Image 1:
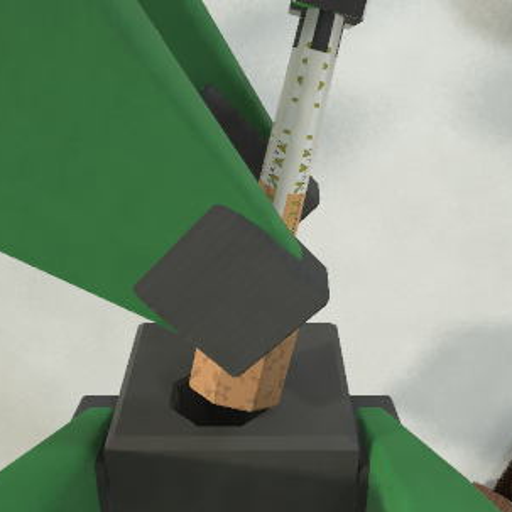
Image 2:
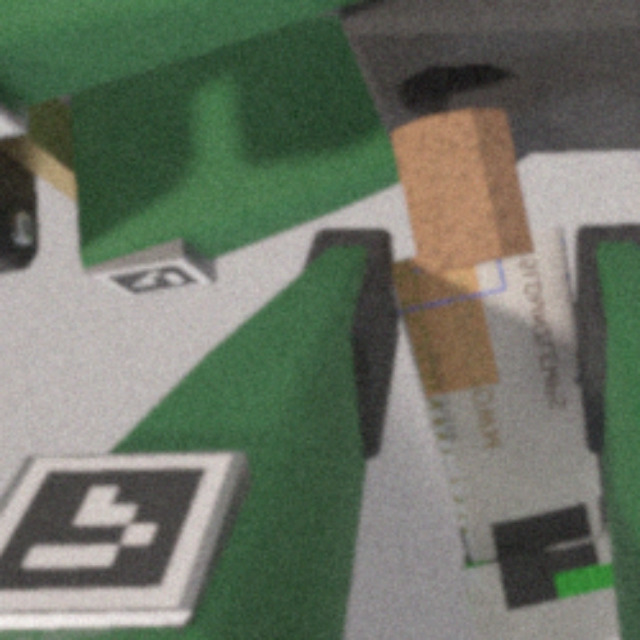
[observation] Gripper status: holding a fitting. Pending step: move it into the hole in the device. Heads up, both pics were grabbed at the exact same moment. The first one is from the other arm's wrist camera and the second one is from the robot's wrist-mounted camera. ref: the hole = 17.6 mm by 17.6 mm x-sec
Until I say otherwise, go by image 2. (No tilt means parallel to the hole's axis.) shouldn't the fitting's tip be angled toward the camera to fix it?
no
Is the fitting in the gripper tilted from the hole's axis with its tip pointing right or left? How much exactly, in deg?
12 degrees left
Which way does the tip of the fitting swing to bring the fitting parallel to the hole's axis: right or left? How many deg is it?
12 degrees right
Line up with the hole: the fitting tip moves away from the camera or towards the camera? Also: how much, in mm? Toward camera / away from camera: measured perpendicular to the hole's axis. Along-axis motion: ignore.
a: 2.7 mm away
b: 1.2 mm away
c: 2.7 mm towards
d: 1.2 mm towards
c
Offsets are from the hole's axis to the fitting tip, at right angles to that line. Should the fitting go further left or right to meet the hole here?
right
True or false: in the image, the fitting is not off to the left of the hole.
False
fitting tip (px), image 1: (234, 389)
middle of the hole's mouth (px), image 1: (221, 394)
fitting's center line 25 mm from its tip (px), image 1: (265, 257)
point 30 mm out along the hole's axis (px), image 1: (215, 245)
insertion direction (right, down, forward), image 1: [0.00, 0.80, 0.60]
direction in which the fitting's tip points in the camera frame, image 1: [-0.23, 0.88, 0.43]
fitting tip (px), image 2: (449, 124)
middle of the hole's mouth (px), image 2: (466, 95)
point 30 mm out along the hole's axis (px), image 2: (467, 300)
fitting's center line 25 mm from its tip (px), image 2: (484, 294)
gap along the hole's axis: 3.3 mm
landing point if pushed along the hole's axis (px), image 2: (449, 103)
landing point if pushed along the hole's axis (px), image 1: (234, 403)
